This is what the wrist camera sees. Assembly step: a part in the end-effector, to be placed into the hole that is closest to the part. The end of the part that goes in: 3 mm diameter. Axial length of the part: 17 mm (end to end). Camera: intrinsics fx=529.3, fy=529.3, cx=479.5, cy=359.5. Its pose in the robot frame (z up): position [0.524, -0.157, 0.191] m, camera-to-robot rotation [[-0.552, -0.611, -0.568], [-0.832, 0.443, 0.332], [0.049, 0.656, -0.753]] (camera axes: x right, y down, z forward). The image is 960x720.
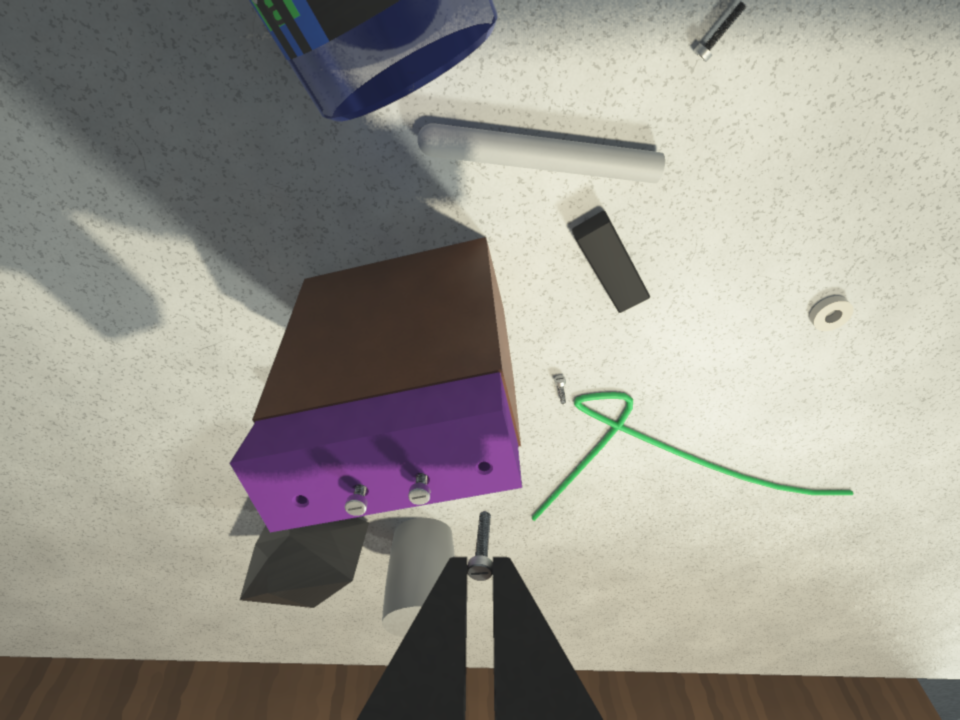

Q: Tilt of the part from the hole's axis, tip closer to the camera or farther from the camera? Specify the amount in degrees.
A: Closer, 1 deg

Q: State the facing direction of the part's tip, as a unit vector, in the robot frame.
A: [-0.23, 0.00, -0.97]

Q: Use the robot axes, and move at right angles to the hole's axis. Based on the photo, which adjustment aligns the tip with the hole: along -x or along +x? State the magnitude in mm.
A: +x, 1 mm

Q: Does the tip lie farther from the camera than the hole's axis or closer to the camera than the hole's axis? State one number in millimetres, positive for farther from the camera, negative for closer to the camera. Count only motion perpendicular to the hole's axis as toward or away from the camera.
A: 2

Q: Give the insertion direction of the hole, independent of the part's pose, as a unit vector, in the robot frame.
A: [-0.20, 0.08, -0.98]

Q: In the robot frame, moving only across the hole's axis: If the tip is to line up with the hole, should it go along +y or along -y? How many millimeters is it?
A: -y, 1 mm

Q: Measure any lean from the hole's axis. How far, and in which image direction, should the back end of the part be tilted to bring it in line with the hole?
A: 5° to the right

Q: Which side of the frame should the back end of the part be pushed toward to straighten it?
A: Right

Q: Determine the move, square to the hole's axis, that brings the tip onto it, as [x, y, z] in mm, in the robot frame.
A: [1.4, -0.8, -0.4]
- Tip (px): [485, 514]
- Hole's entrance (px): [484, 468]
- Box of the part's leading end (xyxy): [479, 510, 491, 519]
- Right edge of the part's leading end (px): [491, 515]
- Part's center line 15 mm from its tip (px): [480, 565]
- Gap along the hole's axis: 16 mm
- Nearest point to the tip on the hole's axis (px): [484, 510]
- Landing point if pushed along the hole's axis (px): [484, 472]
